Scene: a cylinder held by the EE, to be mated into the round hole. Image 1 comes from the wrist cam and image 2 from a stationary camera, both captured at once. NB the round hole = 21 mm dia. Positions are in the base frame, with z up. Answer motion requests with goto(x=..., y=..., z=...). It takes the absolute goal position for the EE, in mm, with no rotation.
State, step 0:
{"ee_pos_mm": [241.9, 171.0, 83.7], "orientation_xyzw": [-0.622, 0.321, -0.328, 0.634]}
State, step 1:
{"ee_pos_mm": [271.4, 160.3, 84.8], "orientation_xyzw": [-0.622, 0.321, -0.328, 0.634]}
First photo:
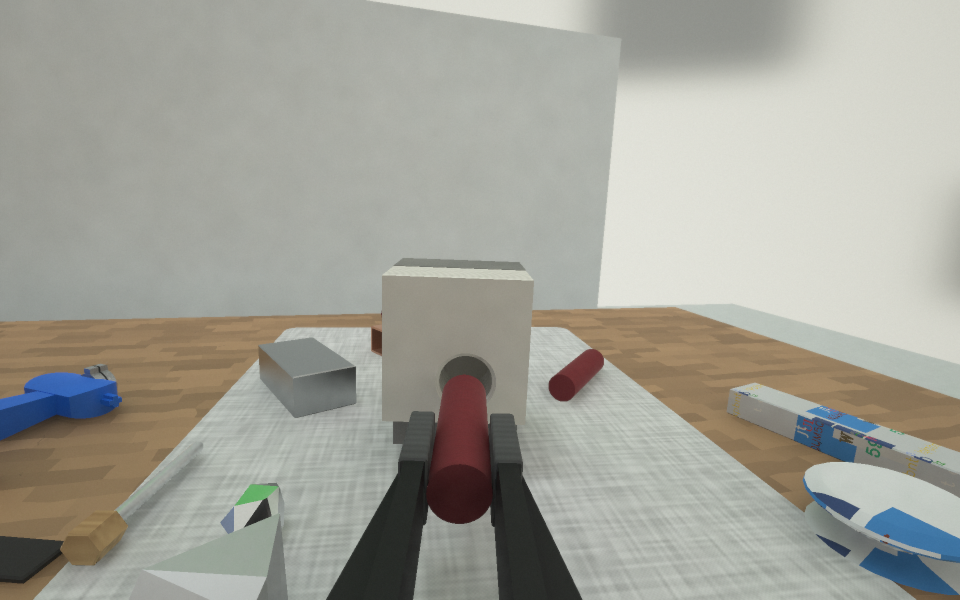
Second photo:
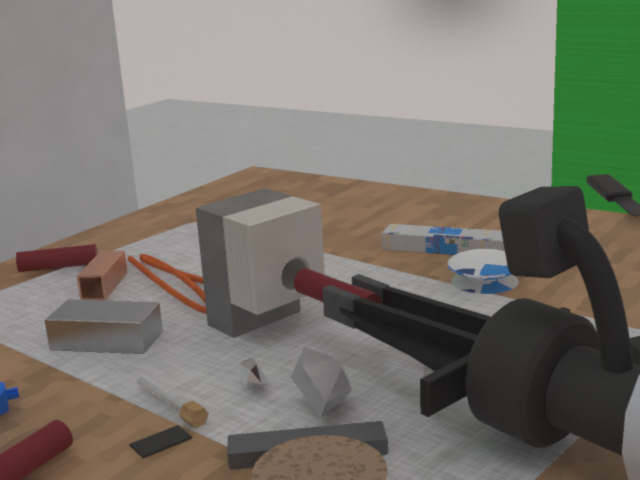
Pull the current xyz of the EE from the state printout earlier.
[271.4, 160.3, 84.8]
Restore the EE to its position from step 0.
goto(x=241.9, y=171.0, z=83.7)
